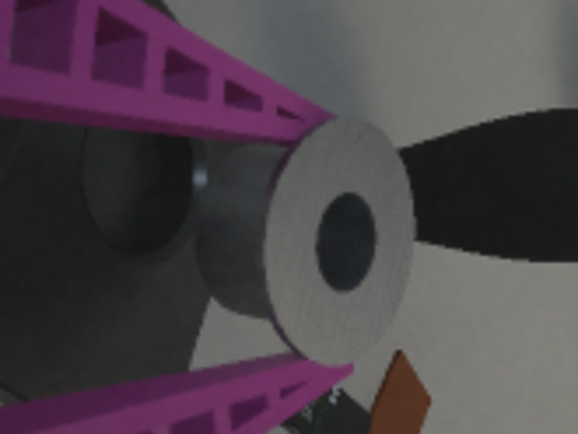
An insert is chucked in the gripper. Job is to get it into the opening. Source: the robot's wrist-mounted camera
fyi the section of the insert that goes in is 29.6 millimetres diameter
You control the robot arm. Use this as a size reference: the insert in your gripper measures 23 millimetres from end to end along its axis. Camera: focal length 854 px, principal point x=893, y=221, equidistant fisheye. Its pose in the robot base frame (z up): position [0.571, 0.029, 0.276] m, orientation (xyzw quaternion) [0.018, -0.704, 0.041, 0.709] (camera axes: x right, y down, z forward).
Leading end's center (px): x=253, y=230
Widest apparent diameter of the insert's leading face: 171 px
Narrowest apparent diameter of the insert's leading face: 111 px
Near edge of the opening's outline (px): x=88, y=171
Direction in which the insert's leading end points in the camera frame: [-1.00, -0.08, 0.05]
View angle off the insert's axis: 45°
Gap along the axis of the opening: 22.9 mm
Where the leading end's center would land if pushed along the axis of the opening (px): x=172, y=233
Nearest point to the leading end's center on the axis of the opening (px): x=228, y=161
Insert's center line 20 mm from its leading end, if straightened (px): x=338, y=226
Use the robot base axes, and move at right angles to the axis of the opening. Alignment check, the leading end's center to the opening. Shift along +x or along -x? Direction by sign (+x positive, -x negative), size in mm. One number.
7.7
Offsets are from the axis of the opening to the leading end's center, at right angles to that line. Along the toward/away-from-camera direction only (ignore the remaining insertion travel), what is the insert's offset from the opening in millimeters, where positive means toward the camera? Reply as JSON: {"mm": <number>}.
{"mm": -6.0}
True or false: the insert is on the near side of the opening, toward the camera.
False
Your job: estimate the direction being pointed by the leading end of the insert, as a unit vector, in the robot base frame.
[-0.05, -0.12, -0.99]
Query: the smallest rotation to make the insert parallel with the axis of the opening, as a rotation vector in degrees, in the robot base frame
[7, -3, 0]
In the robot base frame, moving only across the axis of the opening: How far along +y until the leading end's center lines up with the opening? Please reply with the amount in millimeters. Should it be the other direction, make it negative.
-10.9
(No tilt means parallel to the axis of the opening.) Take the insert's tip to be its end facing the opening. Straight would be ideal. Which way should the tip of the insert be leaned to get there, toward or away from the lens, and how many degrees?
Toward the lens, 4°
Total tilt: 7°
